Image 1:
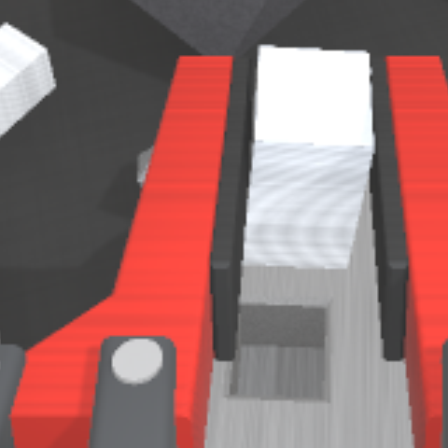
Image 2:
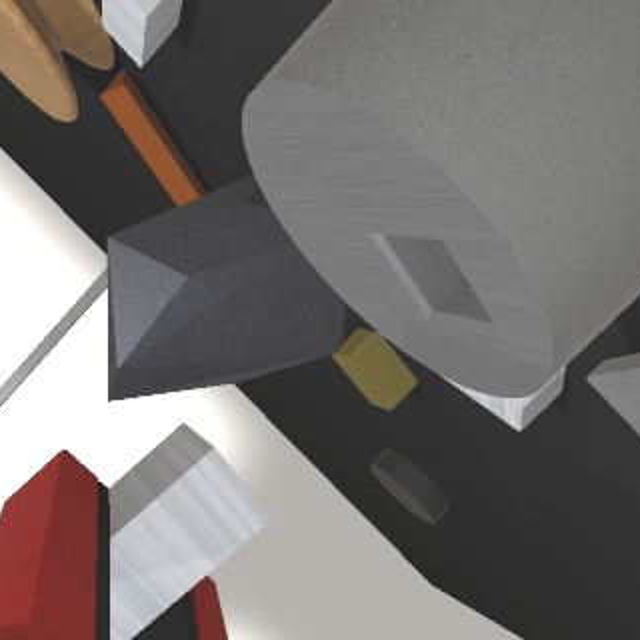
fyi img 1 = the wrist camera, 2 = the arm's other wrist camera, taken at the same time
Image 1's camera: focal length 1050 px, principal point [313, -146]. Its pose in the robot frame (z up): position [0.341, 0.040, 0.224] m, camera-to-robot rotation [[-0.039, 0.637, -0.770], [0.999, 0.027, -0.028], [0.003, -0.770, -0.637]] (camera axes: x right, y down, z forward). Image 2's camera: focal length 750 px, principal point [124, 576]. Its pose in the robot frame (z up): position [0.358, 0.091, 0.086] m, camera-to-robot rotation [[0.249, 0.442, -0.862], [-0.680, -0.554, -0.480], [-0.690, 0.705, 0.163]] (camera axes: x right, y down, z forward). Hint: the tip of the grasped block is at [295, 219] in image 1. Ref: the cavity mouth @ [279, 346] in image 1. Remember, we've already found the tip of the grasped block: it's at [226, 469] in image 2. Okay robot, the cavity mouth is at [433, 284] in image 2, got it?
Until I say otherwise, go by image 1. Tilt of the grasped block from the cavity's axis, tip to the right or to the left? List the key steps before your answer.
Tip at [295, 219]
30 mm back along its center line: [314, 94]
If it were straight, that would be at [293, 93]
The difference has a component of 21.4 px to the right
At about 7.65 px/mm, that's 21.4 / 7.65 = 2.8 mm
Its rear end leans asin(2.8 / 30) = 5° that way, so its tip points to the left
Final answer: Left
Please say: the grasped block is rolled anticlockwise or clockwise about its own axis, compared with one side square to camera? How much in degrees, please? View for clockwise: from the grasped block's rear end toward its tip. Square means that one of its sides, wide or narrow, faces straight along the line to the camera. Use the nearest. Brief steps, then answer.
Across its tip, its midline runs from [244, 216] to [345, 222]
Square to the camera, that would run from [245, 210] to [345, 227]
So it's rolled about 7° anticlockwise
Final answer: Anticlockwise, 7°
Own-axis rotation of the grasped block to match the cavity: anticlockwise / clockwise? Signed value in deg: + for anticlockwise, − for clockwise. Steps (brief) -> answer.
Across its tip, its midline runs from [244, 216] to [345, 222]
Matched to the cavity, that would run from [244, 214] to [345, 223]
So it's rolled about 2° anticlockwise
Final answer: -2
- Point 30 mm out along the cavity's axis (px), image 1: [275, 254]
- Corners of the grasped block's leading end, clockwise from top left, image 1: [246, 172], [344, 177], [346, 269], [241, 264]
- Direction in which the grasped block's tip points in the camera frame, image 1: [-0.10, 0.77, 0.64]
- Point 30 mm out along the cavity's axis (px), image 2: [285, 434]
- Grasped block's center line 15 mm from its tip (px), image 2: [153, 533]
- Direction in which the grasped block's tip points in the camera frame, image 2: [0.75, -0.65, -0.12]
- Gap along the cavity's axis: 40.0 mm
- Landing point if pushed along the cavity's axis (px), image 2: [423, 268]
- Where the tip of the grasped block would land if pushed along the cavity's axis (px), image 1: [296, 346]
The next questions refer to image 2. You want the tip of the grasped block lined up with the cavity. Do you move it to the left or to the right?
Right
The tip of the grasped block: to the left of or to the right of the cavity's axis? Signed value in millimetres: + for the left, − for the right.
2.7
